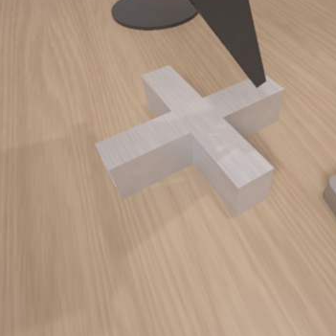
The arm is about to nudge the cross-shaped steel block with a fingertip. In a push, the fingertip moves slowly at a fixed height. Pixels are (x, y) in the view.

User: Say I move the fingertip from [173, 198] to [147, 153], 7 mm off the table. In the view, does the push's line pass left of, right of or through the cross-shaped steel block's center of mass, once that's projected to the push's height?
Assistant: Left of it

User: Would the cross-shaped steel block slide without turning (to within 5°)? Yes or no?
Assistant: No
